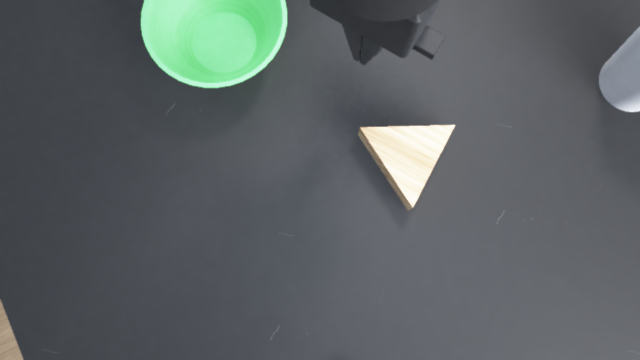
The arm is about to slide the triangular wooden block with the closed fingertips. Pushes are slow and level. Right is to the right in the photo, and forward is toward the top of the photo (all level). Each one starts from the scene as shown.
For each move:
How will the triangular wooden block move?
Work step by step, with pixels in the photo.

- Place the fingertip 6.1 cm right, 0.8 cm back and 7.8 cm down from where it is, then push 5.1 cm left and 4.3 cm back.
Center of mass: (406, 156)
Path: (428, 103) to (367, 153)
Looking along the push, its line passes 2.2 cm right of the center of mass.
Pushing on the right turns it counterclockwise.
Answer: It slides, and turns counterclockwise by about 30° (seen from above).

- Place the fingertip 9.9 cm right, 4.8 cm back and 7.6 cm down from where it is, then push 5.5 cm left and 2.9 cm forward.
Center of mass: (406, 156)
Path: (478, 149) to (409, 114)
Looking along the push, its line passes 3.3 cm right of the center of mass.
Pushing on the right turns it counterclockwise.
Answer: It slides, and turns counterclockwise by about 50° (seen from above).
